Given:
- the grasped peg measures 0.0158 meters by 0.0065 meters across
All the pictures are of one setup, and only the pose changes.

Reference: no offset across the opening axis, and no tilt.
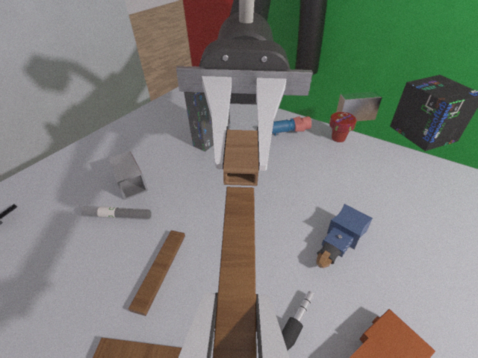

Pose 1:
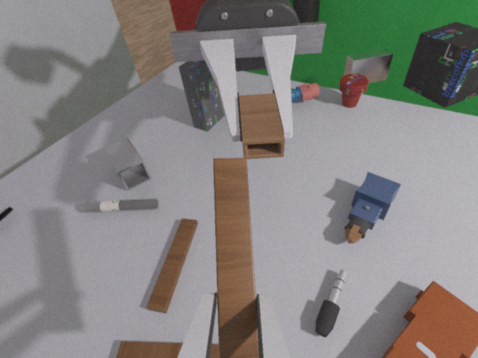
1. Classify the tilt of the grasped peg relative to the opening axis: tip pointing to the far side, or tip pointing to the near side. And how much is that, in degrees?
near side, 26°
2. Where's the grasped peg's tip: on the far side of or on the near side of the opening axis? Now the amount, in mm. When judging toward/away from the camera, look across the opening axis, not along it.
near side, 2.2 mm

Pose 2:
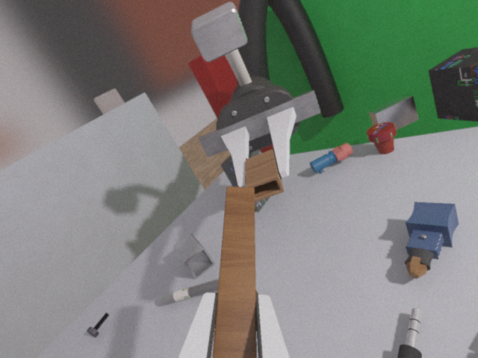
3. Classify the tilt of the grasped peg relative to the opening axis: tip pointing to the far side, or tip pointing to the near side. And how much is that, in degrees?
near side, 16°
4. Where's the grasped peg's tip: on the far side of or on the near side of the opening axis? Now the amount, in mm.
near side, 3.9 mm

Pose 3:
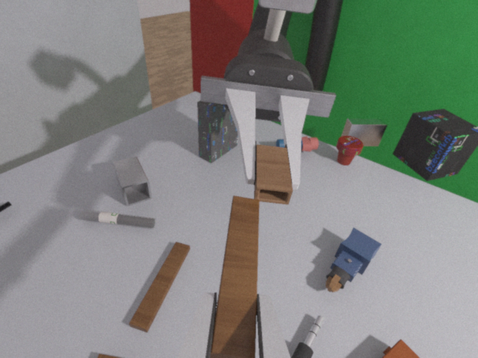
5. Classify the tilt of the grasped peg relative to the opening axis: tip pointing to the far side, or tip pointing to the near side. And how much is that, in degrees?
far side, 5°
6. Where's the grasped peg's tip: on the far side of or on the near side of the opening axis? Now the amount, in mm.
far side, 3.7 mm

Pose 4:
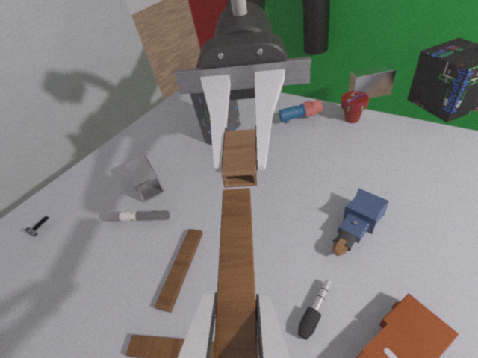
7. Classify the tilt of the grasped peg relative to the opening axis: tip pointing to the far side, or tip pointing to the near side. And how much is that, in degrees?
far side, 5°
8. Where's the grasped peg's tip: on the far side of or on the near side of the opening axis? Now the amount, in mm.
near side, 1.9 mm

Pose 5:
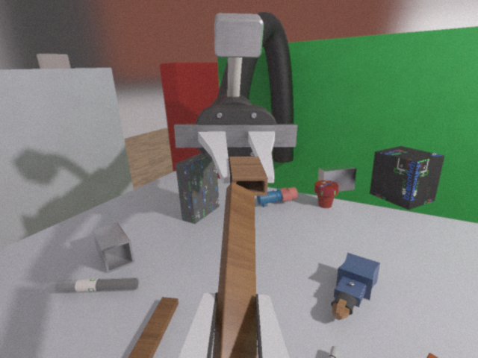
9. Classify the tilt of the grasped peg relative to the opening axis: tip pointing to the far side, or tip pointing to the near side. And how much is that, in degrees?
near side, 21°

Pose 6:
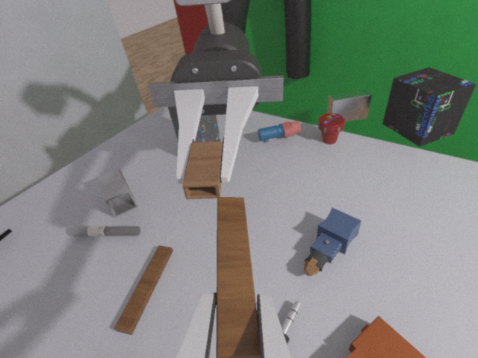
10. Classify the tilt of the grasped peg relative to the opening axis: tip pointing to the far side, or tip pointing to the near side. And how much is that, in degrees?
far side, 7°
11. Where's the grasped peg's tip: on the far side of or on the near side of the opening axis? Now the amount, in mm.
far side, 2.2 mm

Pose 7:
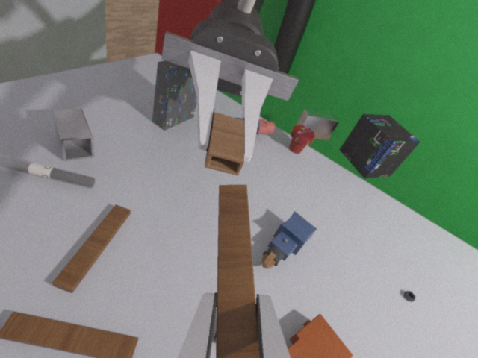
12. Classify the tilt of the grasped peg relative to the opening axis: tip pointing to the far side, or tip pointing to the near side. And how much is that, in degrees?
near side, 1°
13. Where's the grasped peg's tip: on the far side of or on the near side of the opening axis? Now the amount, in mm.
far side, 7.7 mm
